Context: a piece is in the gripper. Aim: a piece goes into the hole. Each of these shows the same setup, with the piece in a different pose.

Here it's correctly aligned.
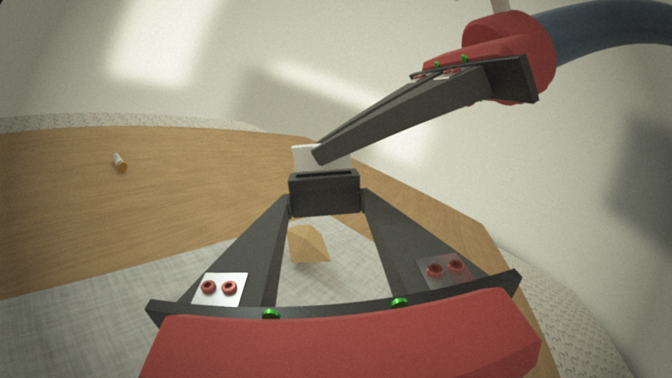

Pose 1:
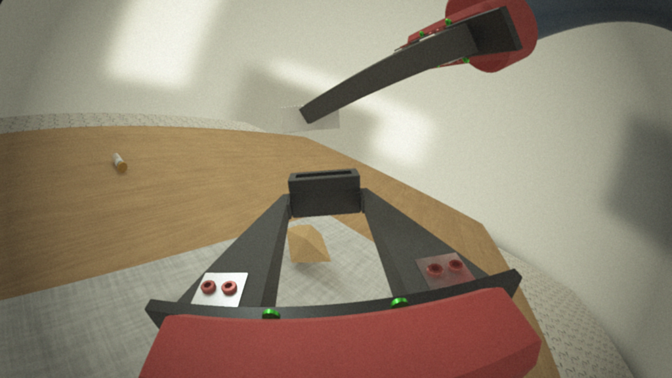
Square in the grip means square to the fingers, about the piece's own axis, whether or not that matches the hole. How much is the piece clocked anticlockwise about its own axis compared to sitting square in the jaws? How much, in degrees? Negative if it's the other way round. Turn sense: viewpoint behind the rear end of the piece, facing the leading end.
0
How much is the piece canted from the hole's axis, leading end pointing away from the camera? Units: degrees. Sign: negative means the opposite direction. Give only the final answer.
0
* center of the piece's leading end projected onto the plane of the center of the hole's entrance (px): (314, 173)
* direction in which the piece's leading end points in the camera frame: [0.05, 0.92, 0.38]

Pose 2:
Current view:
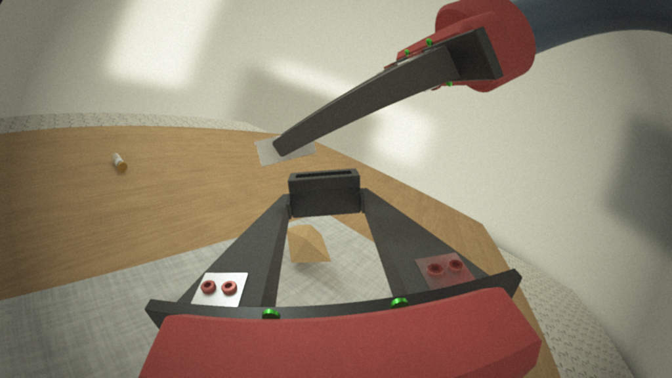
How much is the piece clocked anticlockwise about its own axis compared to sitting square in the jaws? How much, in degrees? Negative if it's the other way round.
19
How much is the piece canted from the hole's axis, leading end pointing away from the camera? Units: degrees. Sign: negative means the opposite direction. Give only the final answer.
-7
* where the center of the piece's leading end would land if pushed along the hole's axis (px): (290, 176)
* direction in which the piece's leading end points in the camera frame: [0.19, 0.94, 0.29]

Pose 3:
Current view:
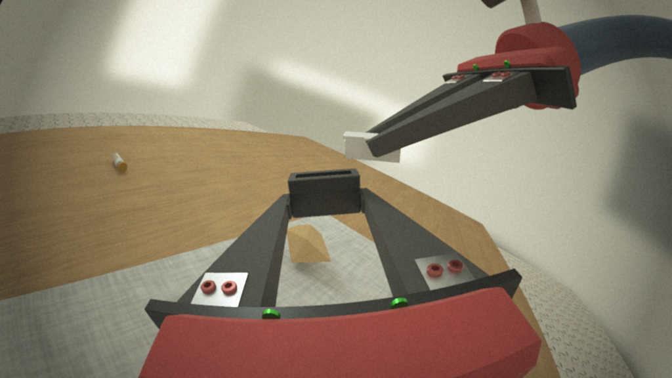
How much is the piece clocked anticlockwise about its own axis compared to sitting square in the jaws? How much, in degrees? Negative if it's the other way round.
-19
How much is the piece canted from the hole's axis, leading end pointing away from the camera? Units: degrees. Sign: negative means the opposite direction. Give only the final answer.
13
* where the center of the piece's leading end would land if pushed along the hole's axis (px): (372, 170)
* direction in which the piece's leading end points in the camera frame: [0.04, 0.81, 0.58]

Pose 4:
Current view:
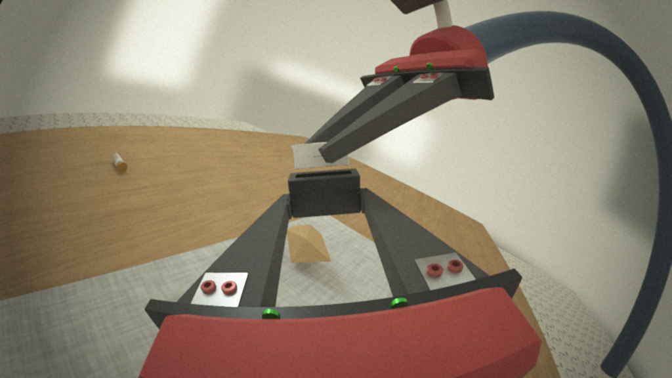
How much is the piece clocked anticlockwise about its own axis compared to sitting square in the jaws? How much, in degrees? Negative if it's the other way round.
-29
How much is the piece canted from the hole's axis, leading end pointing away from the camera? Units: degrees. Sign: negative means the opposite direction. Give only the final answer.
-10
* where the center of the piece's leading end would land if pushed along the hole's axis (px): (322, 171)
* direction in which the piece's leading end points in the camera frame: [0.07, 0.97, 0.22]
